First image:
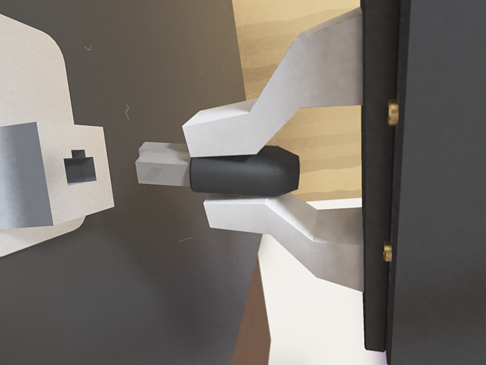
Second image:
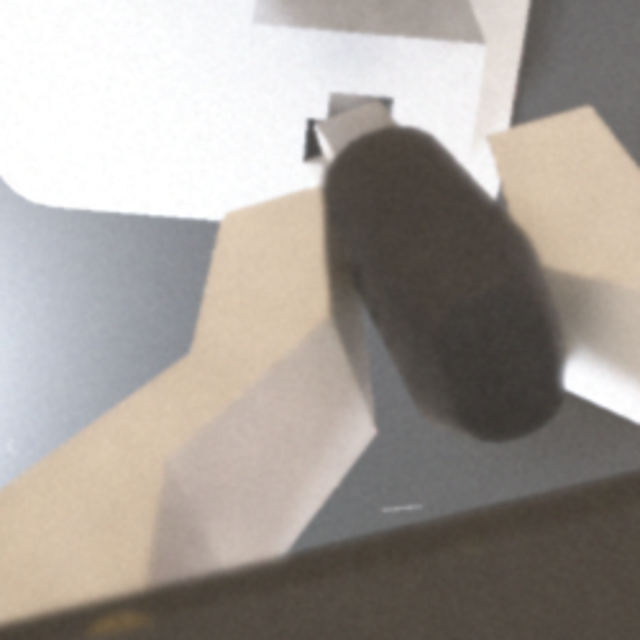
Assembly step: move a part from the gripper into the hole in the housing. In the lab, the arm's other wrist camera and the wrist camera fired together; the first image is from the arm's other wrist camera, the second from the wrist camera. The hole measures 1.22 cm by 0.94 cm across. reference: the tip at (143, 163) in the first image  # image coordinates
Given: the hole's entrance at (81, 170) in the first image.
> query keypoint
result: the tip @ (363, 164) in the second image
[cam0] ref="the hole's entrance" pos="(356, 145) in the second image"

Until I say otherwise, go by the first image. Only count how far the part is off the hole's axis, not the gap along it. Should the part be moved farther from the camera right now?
No
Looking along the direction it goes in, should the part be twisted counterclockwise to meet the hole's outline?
No.
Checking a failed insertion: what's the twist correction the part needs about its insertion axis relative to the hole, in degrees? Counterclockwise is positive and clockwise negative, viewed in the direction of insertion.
-23°
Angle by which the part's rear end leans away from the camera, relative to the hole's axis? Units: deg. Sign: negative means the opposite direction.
7
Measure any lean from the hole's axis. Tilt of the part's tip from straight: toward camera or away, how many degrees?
Toward, 7°
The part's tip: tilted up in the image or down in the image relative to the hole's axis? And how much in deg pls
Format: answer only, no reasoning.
Up, 9°
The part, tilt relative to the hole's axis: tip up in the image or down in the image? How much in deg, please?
Up, 9°
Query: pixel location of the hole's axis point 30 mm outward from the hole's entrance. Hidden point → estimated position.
(181, 160)
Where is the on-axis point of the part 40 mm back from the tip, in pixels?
(284, 171)
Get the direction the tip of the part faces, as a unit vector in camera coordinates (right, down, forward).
[-1.00, -0.06, 0.06]
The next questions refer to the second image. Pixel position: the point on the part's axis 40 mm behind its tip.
(484, 342)
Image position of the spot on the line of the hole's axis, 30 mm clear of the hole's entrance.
(364, 276)
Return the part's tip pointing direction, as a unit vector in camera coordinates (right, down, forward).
[-0.12, -0.28, 0.95]
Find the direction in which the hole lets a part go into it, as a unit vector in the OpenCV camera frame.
[0.04, -0.38, 0.92]
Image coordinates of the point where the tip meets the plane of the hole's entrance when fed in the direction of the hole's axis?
(359, 103)
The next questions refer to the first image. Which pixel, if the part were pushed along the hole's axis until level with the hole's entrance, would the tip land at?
(92, 168)
